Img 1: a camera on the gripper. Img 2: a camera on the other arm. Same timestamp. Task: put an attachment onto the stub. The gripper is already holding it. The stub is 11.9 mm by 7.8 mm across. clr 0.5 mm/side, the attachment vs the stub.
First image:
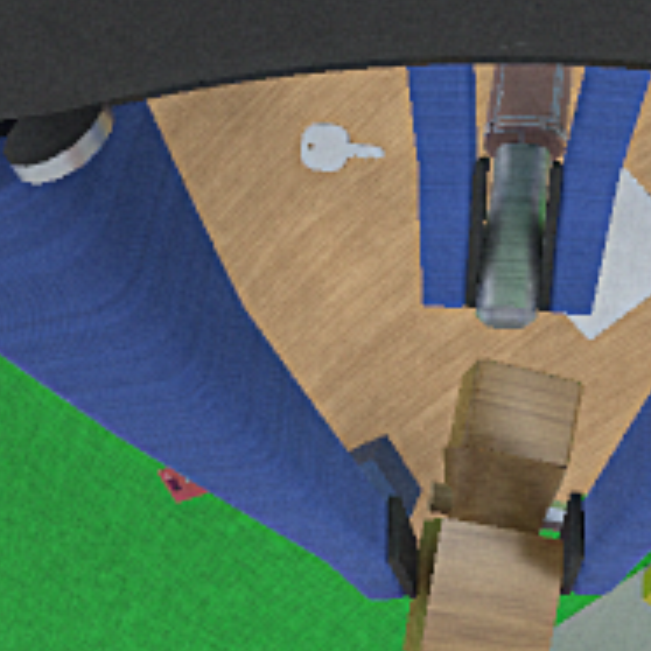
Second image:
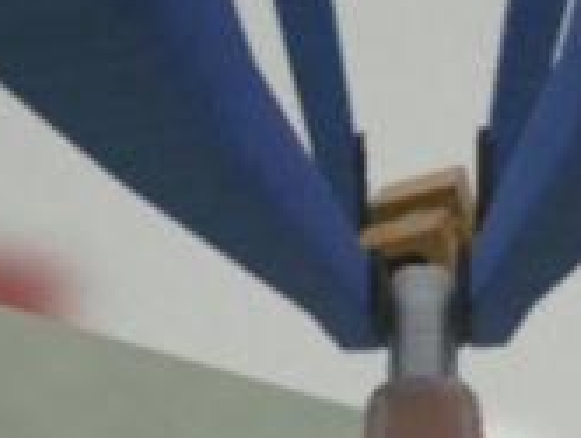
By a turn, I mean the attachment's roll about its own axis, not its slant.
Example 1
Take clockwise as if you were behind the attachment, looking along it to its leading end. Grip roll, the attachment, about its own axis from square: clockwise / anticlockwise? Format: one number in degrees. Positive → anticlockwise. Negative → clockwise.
-14.5
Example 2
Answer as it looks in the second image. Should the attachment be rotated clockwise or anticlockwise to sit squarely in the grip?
clockwise
